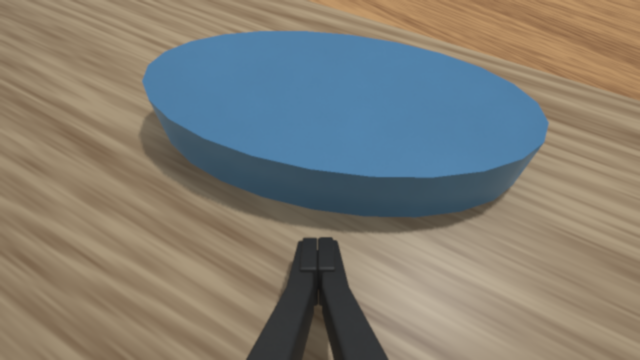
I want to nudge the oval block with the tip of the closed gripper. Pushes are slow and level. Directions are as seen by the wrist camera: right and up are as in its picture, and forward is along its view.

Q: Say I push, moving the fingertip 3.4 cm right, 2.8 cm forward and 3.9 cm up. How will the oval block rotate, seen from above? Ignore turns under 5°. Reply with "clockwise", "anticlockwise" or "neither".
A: anticlockwise
